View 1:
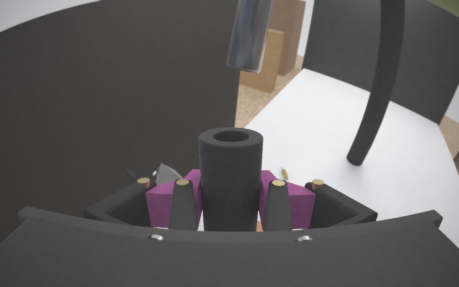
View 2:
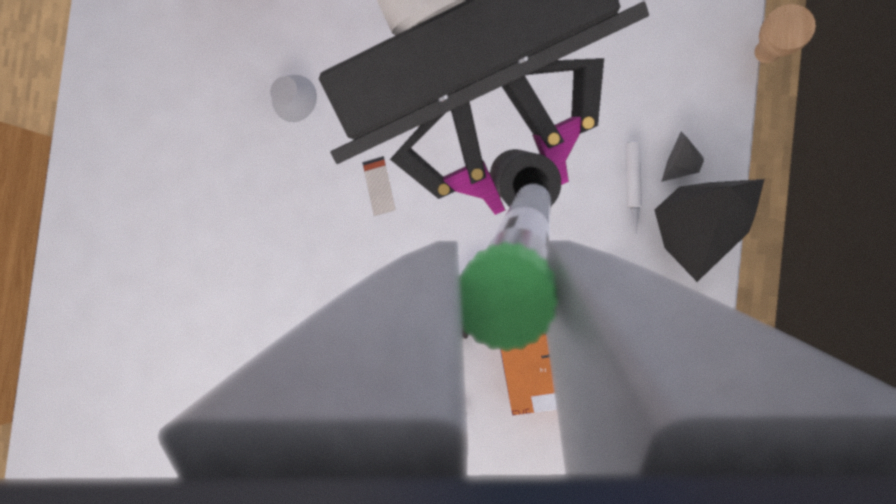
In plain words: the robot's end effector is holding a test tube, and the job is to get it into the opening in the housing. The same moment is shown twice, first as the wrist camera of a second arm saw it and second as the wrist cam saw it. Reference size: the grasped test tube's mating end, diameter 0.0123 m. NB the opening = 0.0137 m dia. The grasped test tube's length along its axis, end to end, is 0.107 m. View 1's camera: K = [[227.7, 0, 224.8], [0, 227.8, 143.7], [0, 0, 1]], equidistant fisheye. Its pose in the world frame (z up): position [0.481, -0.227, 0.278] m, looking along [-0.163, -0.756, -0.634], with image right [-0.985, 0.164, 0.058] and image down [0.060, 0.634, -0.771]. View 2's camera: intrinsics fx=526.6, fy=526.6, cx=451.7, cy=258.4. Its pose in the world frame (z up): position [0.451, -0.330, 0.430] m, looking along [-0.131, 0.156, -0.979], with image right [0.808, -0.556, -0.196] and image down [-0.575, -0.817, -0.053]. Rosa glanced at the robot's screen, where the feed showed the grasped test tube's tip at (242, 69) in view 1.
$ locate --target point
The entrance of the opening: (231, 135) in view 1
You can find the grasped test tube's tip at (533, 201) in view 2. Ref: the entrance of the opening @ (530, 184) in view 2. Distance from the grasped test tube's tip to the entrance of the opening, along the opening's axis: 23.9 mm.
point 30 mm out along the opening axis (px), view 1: (231, 52)
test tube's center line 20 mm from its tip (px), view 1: (253, 15)
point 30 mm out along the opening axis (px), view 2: (544, 193)
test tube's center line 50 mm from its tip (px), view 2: (525, 229)
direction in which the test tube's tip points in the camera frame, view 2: [0.19, -0.24, 0.95]
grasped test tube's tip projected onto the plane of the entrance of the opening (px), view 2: (523, 194)
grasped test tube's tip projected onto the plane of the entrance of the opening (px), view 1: (241, 133)
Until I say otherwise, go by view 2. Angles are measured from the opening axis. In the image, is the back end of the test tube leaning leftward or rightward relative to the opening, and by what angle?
Leftward, 11°
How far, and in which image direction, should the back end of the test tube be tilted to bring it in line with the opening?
11° to the right
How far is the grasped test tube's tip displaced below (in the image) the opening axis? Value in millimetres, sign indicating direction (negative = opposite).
3.6
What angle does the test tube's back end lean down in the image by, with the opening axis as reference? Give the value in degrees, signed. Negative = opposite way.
1
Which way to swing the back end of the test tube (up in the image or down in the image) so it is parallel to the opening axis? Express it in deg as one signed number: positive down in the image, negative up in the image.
-1
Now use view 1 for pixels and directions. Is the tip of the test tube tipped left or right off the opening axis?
left
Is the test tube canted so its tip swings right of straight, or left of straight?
Left
